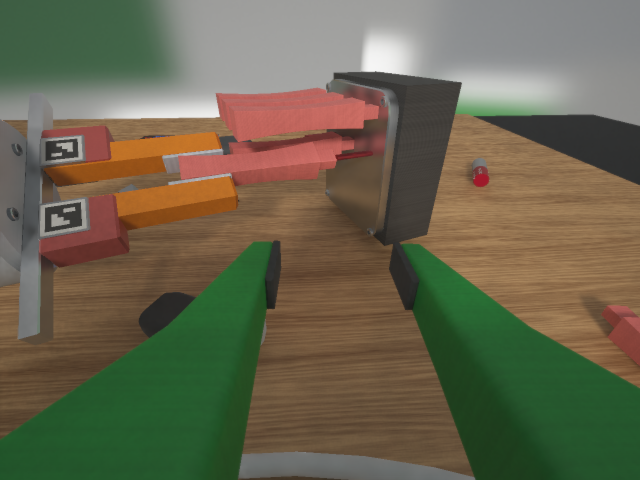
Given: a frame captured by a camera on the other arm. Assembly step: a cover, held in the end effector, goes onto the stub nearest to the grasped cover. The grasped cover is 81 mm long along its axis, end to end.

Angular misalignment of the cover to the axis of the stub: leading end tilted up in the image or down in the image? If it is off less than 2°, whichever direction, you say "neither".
neither
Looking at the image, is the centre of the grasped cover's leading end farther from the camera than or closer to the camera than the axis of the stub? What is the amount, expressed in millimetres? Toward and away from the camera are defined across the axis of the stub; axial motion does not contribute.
6.5 mm closer
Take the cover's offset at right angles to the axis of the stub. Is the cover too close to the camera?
Yes.
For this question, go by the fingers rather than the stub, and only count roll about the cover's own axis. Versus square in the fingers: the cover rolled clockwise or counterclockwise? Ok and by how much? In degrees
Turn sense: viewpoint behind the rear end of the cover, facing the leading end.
Can't tell exactly from this view: somewhere between 23° clockwise and 6° counterclockwise. A closer look or another angle would help.
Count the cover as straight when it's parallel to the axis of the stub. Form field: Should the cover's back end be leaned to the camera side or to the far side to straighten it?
The back end should be leaned 3° to the camera side.
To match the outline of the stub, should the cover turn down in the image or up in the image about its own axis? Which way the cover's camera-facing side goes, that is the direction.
up
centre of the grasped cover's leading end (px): (333, 158)
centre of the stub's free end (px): (336, 157)
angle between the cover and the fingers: 5°
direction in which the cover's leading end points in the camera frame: [0.94, -0.19, 0.28]
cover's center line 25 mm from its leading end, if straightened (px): (292, 164)
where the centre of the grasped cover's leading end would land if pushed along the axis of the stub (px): (340, 157)
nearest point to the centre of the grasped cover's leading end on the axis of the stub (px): (328, 158)
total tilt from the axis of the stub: 3°
